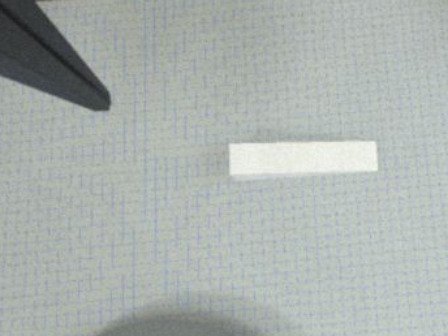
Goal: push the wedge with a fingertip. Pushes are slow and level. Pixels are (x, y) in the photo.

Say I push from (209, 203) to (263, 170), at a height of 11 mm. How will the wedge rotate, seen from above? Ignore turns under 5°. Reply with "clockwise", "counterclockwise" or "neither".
clockwise
